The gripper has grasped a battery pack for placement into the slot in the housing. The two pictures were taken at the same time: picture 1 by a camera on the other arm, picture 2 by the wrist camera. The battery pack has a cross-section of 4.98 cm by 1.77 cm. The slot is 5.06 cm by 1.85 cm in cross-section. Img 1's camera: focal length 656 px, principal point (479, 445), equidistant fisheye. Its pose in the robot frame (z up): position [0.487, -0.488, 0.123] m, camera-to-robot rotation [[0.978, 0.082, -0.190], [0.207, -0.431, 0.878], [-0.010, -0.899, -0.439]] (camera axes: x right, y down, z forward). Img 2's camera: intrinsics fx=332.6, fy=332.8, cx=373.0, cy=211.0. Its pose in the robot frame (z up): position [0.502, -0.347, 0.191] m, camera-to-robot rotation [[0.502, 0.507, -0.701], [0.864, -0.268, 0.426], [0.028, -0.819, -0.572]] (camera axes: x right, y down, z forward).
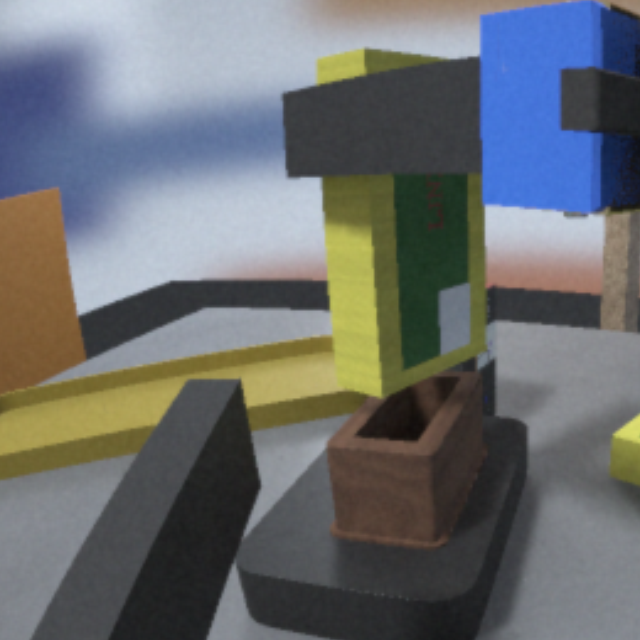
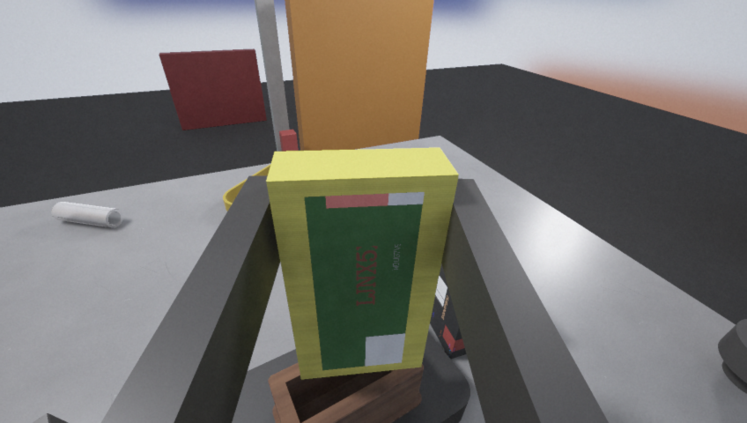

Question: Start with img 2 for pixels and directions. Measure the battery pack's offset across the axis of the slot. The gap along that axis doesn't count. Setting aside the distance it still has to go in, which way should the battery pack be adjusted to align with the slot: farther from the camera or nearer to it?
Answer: Nearer
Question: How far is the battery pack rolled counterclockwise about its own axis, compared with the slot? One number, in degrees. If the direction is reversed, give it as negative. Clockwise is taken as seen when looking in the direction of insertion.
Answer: -23
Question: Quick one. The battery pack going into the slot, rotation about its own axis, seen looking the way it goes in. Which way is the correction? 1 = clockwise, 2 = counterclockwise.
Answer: 2
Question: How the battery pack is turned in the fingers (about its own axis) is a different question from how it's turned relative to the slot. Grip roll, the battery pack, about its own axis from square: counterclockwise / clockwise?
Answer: counterclockwise
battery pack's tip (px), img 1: (416, 367)
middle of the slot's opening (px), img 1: (412, 404)
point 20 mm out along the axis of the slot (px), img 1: (409, 340)
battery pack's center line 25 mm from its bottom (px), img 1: (412, 286)
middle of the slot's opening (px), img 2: (347, 372)
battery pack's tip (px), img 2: (360, 353)
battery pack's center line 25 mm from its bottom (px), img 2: (360, 316)
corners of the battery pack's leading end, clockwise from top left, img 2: (303, 340), (412, 331), (421, 367), (301, 379)
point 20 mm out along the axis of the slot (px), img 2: (346, 346)
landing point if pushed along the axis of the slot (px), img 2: (360, 365)
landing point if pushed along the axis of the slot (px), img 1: (418, 396)
